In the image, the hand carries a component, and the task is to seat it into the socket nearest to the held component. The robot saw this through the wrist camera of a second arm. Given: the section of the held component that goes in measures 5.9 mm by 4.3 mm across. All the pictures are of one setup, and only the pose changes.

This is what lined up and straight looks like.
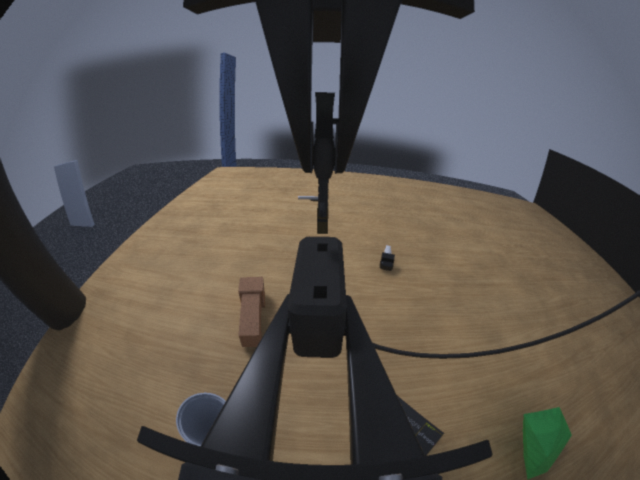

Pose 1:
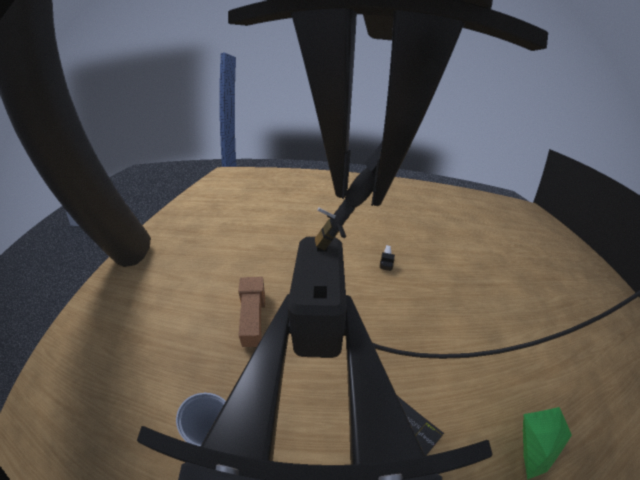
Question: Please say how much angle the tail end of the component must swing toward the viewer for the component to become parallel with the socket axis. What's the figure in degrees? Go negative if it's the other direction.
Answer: 0
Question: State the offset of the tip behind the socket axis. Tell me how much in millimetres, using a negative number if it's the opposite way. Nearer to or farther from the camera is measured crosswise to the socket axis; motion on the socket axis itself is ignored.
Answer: 0.0
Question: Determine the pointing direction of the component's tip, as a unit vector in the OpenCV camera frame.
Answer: [-0.55, 0.72, 0.43]
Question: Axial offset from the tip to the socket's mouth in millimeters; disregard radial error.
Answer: 1.4 mm

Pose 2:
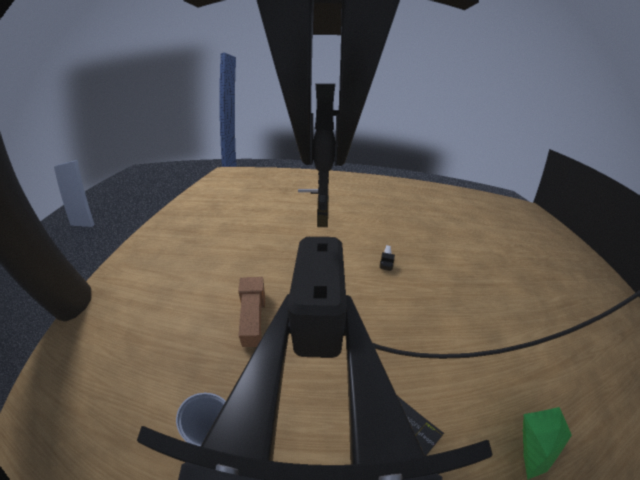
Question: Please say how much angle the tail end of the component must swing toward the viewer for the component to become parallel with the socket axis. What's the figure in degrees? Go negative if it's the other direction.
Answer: 0
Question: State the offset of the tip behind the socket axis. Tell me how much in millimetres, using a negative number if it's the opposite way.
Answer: -0.1
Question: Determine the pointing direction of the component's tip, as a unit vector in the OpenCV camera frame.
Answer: [-0.02, 0.85, 0.53]
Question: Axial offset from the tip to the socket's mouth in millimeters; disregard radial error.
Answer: 11.2 mm

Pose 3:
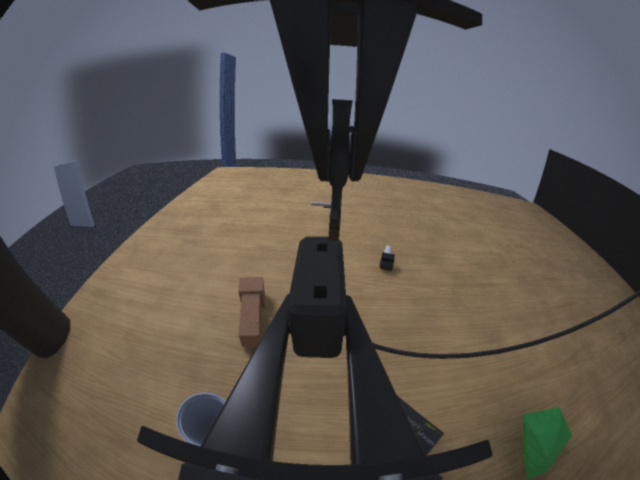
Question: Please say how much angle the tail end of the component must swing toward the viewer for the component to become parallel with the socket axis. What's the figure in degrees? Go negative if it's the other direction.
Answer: -2
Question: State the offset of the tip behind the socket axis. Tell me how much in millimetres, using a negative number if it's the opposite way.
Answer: -1.1
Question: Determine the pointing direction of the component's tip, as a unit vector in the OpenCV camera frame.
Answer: [-0.04, 0.83, 0.56]
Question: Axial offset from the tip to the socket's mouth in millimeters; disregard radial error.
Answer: 6.0 mm

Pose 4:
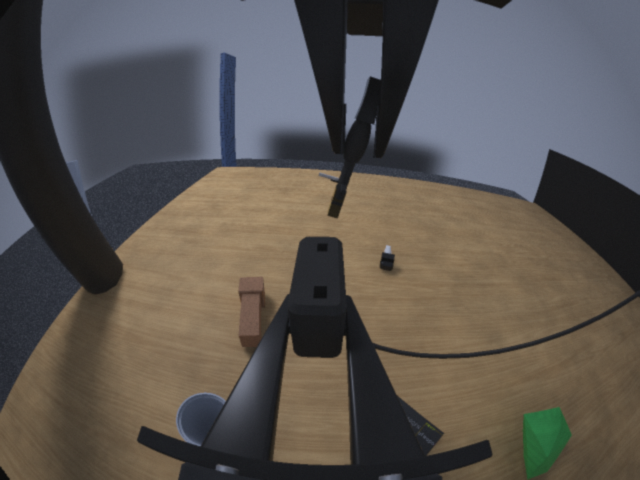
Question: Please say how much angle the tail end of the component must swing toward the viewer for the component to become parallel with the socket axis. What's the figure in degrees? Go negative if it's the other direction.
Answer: 1
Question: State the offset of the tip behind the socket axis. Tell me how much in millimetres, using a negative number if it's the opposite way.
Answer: 0.1
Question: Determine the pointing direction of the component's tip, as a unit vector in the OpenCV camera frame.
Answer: [-0.28, 0.82, 0.49]
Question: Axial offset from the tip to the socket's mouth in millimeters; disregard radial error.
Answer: 15.6 mm

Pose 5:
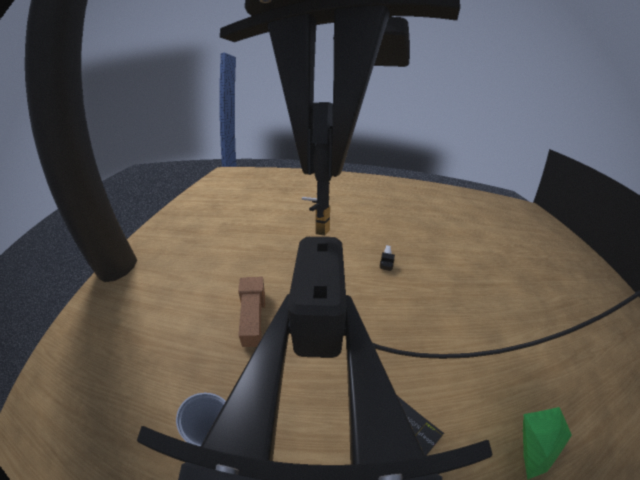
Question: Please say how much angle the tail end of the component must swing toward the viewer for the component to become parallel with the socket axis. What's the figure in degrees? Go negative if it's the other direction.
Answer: 7
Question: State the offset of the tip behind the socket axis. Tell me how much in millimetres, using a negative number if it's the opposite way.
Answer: 4.2
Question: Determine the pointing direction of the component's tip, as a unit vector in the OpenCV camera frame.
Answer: [-0.02, 0.91, 0.42]
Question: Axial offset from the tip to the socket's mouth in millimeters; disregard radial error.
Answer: 4.8 mm

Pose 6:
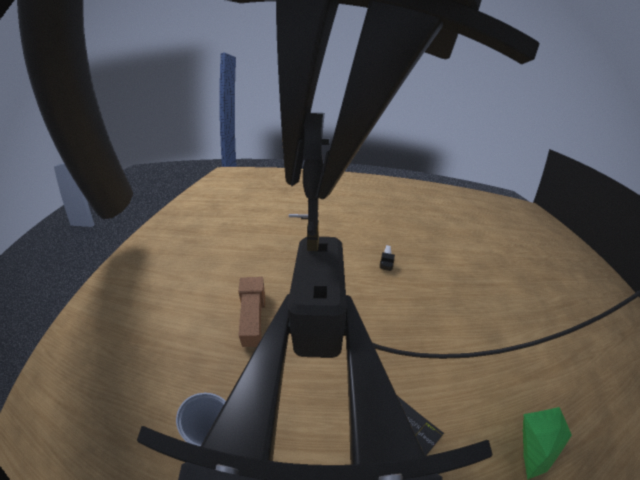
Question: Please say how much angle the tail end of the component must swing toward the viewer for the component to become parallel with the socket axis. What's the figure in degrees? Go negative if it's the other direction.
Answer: 1
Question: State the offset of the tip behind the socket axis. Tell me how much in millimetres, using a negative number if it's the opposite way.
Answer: -1.7
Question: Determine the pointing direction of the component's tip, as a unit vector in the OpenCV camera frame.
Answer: [-0.03, 0.85, 0.52]
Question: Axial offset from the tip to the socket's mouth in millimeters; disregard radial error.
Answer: 1.1 mm

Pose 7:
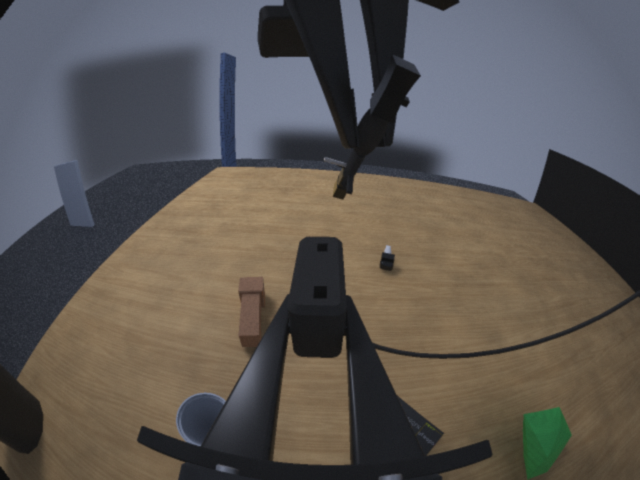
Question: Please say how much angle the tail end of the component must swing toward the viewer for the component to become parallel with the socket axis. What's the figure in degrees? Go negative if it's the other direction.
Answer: -29
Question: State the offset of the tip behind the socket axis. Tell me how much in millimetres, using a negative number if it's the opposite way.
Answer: 0.2
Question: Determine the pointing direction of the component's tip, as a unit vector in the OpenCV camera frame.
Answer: [-0.28, 0.46, 0.84]
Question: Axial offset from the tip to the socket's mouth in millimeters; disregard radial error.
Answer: 24.7 mm
